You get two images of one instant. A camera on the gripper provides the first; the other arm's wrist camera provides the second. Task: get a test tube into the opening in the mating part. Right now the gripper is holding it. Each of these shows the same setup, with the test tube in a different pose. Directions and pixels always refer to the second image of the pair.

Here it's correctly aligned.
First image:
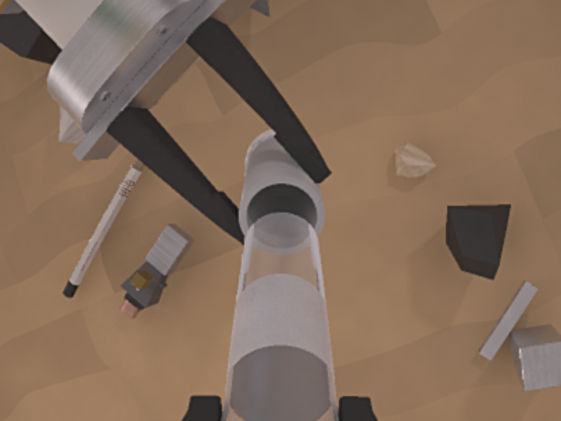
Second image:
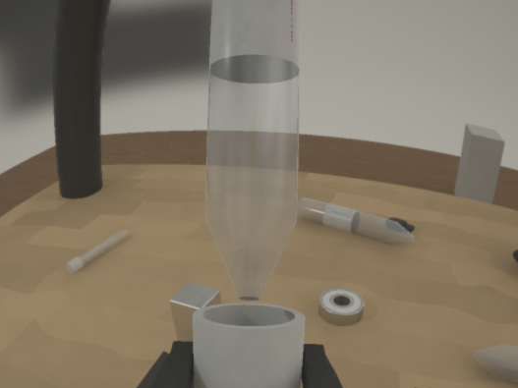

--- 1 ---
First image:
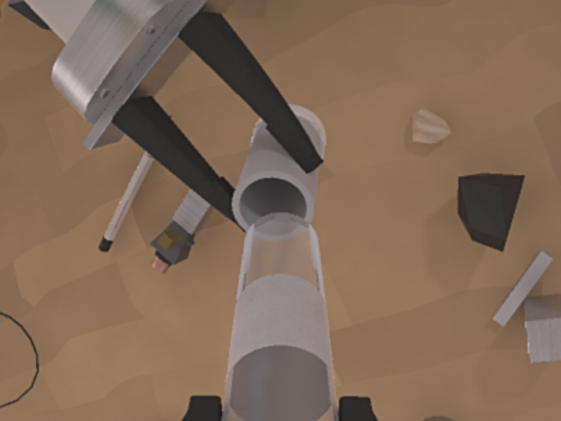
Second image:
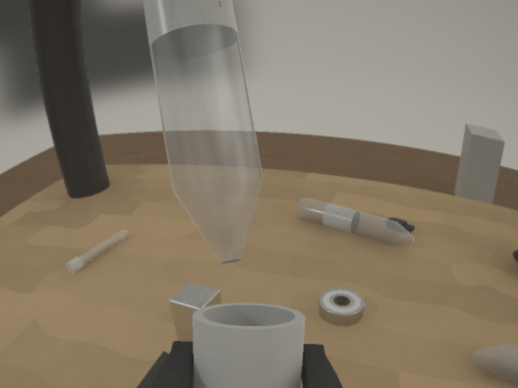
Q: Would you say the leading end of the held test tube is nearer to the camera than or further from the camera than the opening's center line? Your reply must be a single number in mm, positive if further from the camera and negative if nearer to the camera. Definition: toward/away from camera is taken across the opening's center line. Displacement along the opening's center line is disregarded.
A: 2.0

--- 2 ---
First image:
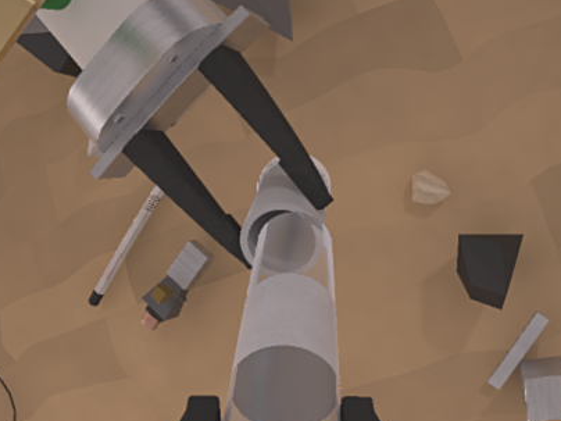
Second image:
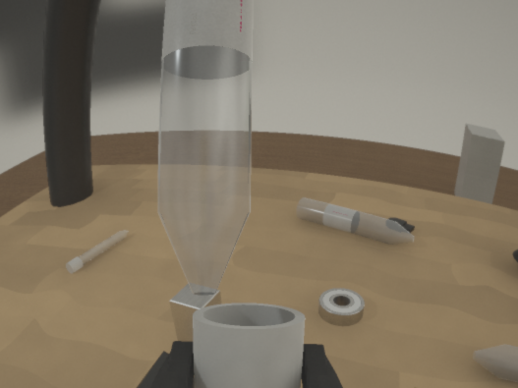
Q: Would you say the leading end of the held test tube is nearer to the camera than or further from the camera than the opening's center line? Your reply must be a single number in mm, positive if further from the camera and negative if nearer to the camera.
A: -3.1

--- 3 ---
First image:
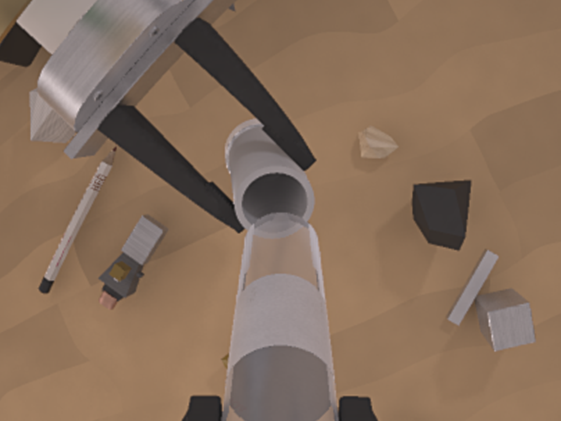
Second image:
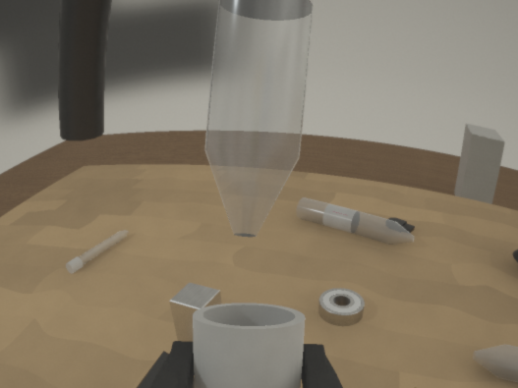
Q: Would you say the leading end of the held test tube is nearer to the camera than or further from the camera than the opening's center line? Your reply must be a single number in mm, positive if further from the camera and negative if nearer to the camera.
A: -1.4
